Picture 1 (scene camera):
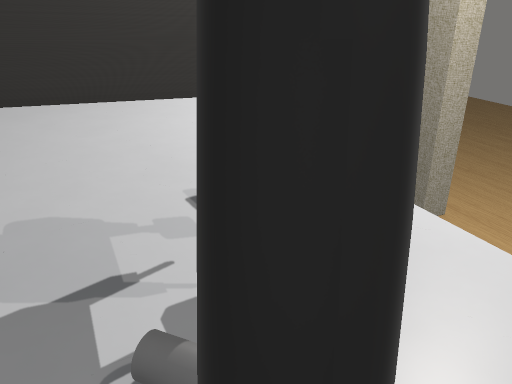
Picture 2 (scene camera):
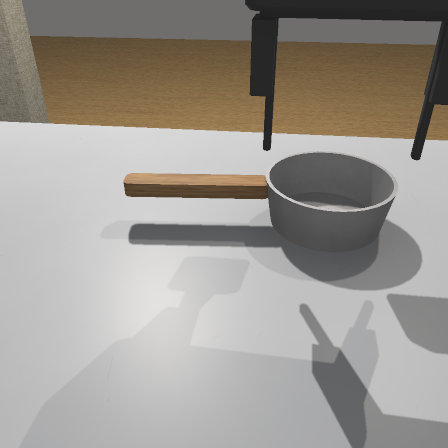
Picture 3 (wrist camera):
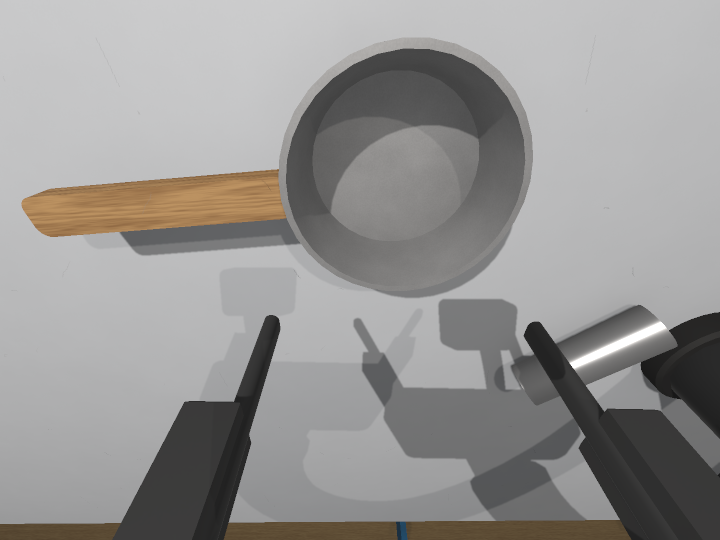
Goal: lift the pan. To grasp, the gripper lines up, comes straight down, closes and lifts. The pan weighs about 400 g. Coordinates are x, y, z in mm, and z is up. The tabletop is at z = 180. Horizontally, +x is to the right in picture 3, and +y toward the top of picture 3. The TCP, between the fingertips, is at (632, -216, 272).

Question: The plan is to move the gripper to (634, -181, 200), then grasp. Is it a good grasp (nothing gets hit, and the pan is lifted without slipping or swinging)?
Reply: No.

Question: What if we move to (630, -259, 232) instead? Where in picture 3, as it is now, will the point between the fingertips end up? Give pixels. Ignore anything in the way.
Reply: (387, 333)

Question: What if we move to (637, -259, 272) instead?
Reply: (406, 389)

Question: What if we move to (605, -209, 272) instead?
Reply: (342, 315)

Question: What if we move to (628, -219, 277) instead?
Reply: (394, 339)

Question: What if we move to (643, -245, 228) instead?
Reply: (409, 312)

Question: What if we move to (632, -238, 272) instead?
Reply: (400, 361)

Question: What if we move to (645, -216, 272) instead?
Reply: (433, 326)

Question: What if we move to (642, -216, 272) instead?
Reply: (426, 326)
